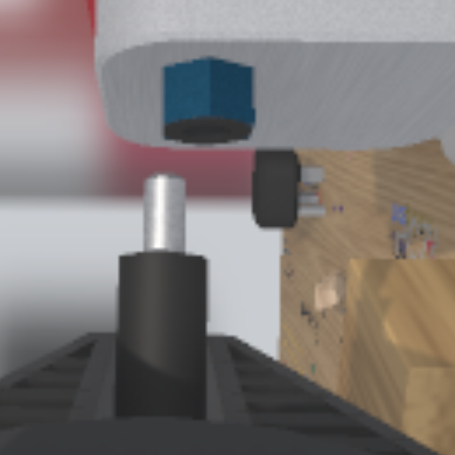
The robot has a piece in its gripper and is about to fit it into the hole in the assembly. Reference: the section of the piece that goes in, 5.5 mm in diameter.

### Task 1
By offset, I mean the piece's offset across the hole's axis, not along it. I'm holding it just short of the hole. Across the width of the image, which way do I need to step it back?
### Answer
To the right.
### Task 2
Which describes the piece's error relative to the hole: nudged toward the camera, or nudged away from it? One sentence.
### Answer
It's nudged away from the camera.
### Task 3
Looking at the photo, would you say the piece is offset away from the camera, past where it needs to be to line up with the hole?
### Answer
Yes
